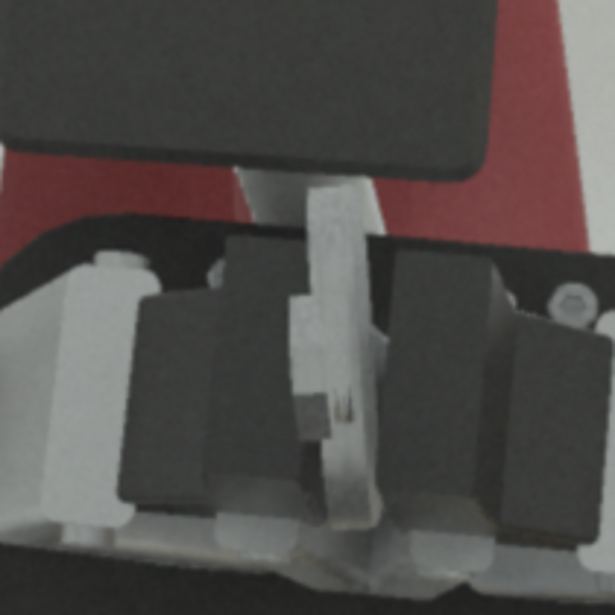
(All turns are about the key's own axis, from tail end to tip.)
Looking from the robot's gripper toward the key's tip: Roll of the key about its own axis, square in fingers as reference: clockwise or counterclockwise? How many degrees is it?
9 degrees clockwise
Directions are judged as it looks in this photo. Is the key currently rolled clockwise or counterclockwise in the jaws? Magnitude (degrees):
9 degrees counterclockwise
